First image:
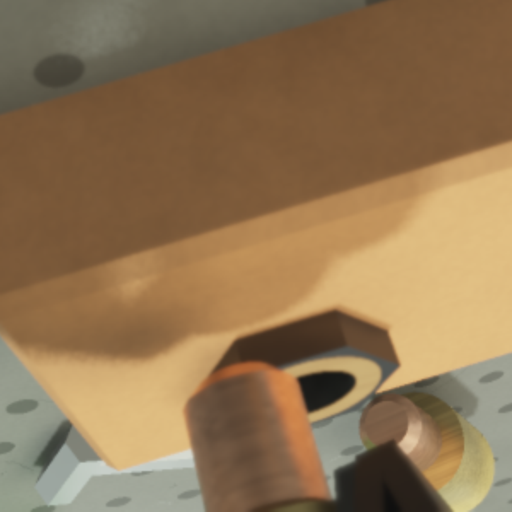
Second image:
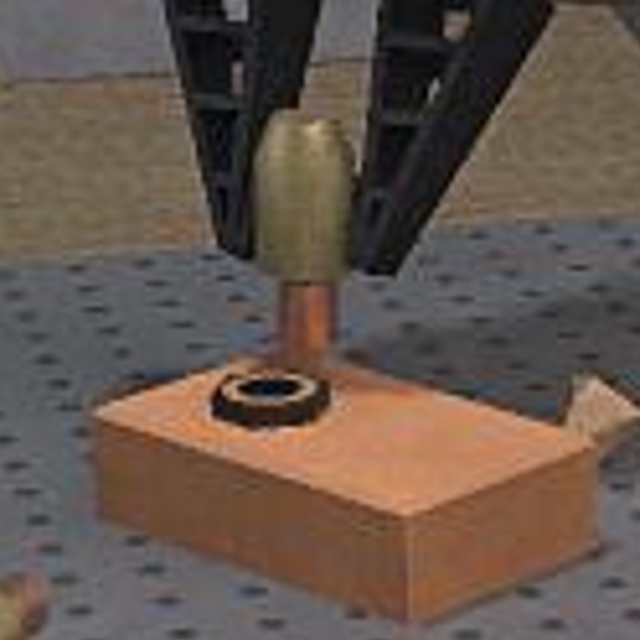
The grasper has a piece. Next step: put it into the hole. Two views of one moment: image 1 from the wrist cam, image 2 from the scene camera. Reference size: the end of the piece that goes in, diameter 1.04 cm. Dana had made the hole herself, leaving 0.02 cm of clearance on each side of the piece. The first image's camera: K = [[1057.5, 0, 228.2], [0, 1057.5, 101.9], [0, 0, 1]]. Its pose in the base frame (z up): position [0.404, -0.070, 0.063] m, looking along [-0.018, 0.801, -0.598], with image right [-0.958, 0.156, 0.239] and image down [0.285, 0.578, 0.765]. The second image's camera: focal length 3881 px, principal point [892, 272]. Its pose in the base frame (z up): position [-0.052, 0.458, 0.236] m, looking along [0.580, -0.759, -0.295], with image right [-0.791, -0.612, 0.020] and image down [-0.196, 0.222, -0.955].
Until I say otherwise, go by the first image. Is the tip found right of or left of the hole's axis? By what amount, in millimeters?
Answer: Left, 6 mm
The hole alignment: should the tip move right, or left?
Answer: Right
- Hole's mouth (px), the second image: [269, 388]
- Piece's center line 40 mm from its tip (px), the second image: [304, 117]
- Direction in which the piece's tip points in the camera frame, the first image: [-0.24, -0.76, 0.61]
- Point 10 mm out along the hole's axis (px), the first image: [335, 492]
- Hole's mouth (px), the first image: [305, 394]
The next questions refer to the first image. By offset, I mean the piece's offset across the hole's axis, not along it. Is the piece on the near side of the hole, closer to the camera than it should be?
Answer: Yes
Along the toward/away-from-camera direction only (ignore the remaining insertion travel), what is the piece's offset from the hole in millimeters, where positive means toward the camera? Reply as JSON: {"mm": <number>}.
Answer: {"mm": 14}
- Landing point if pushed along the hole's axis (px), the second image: [307, 360]
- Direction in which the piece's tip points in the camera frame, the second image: [-0.03, 0.96, 0.28]
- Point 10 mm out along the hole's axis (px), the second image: [268, 330]
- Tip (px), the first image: [236, 382]
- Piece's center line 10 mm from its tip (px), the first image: [265, 493]
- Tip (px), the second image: [307, 346]
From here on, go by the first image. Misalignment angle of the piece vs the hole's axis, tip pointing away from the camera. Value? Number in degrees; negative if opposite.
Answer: 1
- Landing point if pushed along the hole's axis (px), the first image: [229, 356]
